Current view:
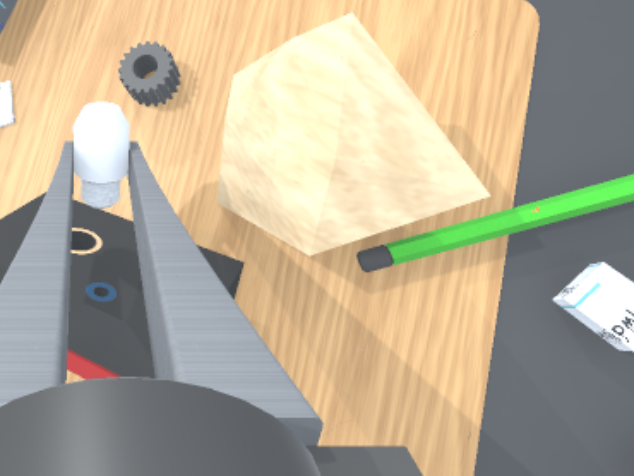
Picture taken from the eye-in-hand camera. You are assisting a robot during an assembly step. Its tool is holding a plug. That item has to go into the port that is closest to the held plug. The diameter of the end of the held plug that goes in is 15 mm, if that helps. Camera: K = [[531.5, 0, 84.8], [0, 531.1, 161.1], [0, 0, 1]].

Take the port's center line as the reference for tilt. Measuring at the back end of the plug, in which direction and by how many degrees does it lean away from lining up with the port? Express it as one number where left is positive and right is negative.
+6°
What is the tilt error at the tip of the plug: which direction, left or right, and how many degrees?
Right, 6°
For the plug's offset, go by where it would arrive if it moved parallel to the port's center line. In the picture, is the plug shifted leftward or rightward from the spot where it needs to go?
It's shifted rightward.
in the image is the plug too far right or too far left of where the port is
too far right
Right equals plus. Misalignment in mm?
6.9 mm
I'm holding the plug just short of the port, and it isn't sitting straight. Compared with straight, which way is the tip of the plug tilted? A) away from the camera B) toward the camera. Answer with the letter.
A
